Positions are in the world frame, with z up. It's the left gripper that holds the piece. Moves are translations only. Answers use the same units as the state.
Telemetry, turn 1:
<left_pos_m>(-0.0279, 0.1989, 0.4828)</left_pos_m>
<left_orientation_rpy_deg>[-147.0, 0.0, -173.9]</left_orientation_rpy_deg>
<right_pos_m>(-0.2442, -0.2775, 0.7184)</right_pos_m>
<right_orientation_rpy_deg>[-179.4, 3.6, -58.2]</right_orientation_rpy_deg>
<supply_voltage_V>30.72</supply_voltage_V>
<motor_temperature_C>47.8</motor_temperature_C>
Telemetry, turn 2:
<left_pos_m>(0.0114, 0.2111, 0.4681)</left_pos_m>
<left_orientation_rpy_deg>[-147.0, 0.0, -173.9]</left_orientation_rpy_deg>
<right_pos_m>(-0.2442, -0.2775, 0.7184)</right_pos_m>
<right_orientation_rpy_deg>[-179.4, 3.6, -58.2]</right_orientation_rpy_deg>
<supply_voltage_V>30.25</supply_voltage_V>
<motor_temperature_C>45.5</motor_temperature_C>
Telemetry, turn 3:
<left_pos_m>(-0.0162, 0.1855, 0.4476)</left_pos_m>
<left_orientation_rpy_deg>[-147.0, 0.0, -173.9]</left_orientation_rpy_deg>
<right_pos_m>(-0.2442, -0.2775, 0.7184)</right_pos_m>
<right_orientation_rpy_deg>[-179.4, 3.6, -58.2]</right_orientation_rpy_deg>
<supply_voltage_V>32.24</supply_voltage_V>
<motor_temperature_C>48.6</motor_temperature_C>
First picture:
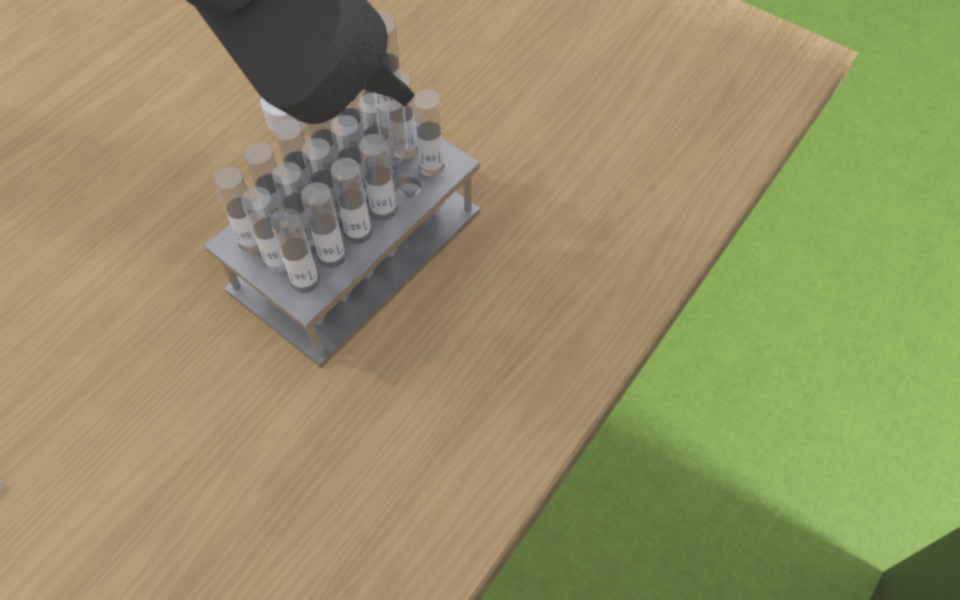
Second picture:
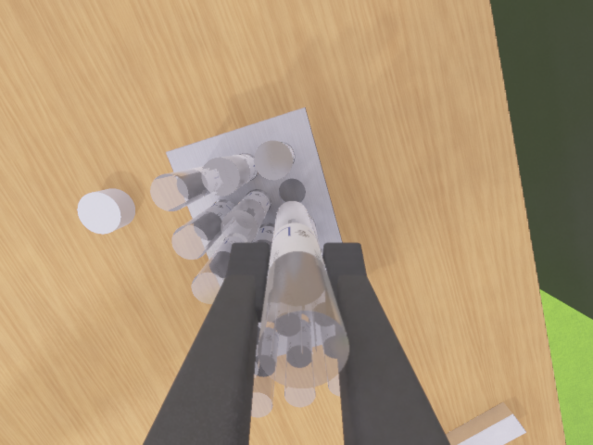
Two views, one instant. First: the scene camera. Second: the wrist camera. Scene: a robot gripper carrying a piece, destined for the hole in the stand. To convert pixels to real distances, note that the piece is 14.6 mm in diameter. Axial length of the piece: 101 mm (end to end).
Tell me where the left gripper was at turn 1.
(-0.0279, 0.1989, 0.4828)
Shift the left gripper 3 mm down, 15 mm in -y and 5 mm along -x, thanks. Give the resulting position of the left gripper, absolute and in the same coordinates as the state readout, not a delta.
(-0.0212, 0.1705, 0.4446)
